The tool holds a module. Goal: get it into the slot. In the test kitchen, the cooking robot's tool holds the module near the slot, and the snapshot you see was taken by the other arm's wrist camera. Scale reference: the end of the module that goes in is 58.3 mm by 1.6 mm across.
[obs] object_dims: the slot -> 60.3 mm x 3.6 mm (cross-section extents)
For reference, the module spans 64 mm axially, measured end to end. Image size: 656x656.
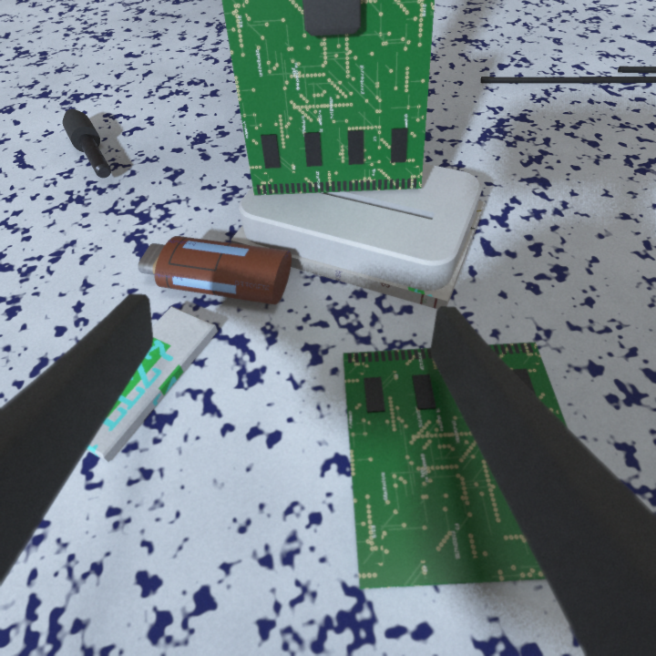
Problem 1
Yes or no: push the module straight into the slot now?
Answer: No. Tilt the module's tail end 12 deg closer to the camera, pivoting on its leading end. Turn it 23 deg clockwise, as seen from its tail end. Shift the module 4.3 mm right and 2.0 mm closer to the camera. Then push it straight in.
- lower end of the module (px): [336, 191]
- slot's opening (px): [349, 196]
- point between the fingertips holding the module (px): [333, 31]
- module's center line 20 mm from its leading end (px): [334, 132]
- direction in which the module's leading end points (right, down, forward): [0.06, 0.76, 0.65]
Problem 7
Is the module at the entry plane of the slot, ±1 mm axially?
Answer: yes
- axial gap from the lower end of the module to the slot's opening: 0.8 mm
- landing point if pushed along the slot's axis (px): [336, 193]
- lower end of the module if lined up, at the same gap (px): [349, 194]
